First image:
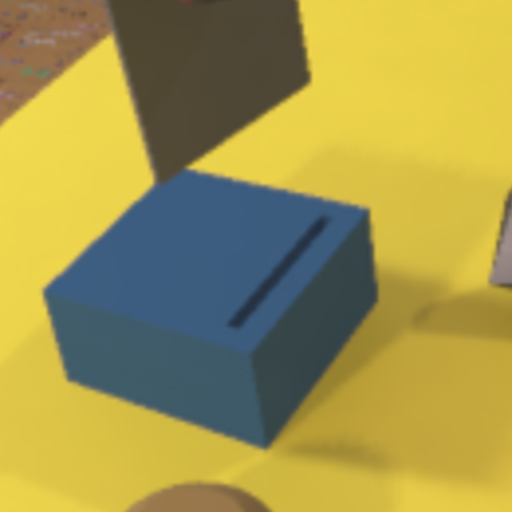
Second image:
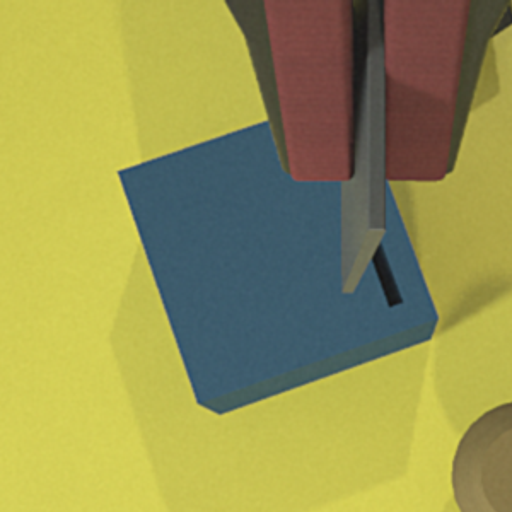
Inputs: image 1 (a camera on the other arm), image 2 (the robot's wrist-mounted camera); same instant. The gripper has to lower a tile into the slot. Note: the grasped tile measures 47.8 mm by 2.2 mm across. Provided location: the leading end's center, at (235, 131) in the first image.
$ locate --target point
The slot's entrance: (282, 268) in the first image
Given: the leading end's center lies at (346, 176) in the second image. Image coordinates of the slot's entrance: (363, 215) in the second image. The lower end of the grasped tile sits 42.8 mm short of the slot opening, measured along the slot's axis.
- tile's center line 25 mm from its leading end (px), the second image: (354, 141)
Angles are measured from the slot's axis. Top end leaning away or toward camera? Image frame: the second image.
toward
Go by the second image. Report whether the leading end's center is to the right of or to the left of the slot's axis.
left
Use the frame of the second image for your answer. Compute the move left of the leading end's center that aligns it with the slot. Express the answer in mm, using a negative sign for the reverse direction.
-3
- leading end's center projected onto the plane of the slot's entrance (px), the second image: (352, 236)
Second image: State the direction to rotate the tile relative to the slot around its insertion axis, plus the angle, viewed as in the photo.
counterclockwise, 19.5°
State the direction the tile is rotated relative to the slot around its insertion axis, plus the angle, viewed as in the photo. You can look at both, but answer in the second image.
clockwise, 19.5°
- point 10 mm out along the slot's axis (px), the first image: (277, 237)
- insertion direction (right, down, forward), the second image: [-0.02, 0.09, 1.00]
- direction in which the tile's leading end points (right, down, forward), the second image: [-0.10, -0.02, 0.99]
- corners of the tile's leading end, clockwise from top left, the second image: (341, 58), (352, 59), (352, 293), (341, 293)
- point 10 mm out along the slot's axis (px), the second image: (362, 202)
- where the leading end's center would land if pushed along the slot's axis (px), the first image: (258, 274)
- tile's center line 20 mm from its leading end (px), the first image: (220, 64)
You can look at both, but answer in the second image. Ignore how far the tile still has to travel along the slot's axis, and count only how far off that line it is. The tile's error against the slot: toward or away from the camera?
Toward
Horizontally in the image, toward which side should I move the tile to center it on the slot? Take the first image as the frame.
The right.
